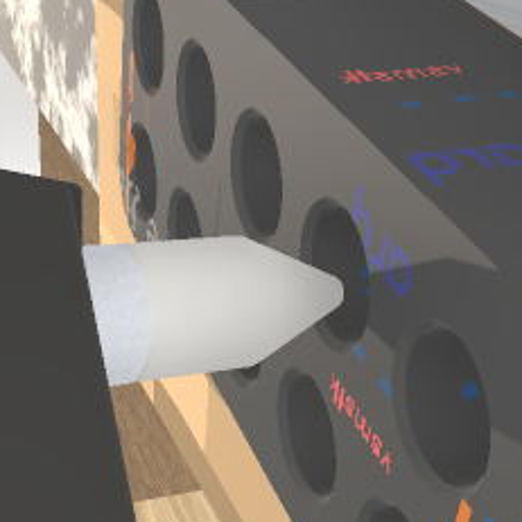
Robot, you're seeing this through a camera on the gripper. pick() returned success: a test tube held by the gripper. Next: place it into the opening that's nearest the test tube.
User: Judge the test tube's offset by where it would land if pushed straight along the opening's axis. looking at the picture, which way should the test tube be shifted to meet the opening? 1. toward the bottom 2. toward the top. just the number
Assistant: 2

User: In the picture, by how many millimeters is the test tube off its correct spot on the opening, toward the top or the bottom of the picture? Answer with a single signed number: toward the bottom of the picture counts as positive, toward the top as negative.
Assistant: +2.0 mm

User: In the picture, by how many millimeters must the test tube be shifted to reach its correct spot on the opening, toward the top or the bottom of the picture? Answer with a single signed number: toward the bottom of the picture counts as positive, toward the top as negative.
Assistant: -2.0 mm

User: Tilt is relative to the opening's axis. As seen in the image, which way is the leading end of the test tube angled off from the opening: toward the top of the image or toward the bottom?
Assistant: bottom

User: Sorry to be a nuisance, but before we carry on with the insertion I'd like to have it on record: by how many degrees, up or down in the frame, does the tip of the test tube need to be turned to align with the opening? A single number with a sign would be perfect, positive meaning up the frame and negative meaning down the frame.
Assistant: +2°

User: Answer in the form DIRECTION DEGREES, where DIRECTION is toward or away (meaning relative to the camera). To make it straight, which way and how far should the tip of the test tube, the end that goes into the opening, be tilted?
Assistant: toward 14

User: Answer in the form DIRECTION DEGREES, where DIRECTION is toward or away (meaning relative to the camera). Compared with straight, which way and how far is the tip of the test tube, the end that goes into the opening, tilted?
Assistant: away 14

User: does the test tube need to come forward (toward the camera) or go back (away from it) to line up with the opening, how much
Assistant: back, 2.2 mm

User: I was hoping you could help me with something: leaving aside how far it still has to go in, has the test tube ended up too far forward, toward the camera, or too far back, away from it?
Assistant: forward

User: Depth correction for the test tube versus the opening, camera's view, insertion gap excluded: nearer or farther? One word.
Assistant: farther
